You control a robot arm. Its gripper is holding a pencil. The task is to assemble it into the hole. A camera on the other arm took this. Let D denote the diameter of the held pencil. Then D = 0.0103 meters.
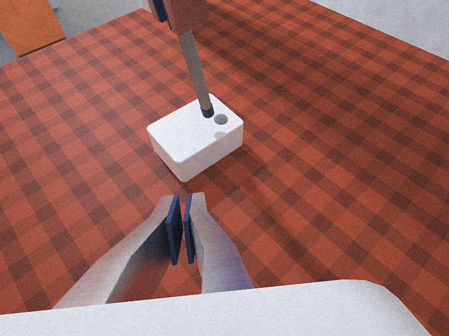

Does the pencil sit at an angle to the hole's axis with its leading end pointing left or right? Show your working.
Leading end at (208, 113)
50 mm back along its center line: (195, 70)
If it were straight, that would be at (204, 63)
The difference has a component of 8.7 px left
At about 1.42 px/mm, that's 8.7 / 1.42 = 6.1 mm
Its top leans asin(6.1 / 50) = 7° that way, so its leading end points right
Answer: right
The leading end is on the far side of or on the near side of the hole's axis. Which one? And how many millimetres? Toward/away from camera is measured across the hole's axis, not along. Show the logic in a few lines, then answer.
Leading end at (208, 113), hole at (221, 119)
Gap along the axis ≈ 12.9 mm
Pushed straight in, it lands at (209, 124)
Its miss has a component of 4.6 px to the near side
Scale that way ≈ 0.81 px/mm
Offset = 4.6 / 0.81 = 5.7 mm
Answer: near side, 5.7 mm
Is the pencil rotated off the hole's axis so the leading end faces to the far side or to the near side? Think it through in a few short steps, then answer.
Leading end at (208, 113)
50 mm back along its center line: (195, 70)
If it were straight, that would be at (204, 63)
The difference has a component of 6.2 px to the near side
At about 0.88 px/mm, that's 6.2 / 0.88 = 7.0 mm
Its top leans asin(7.0 / 50) = 8° that way, so its leading end points to the far side
Answer: far side
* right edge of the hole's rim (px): (228, 118)
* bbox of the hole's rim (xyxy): [214, 114, 228, 124]
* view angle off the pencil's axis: 38°
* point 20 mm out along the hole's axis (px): (220, 102)
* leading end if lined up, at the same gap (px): (220, 108)
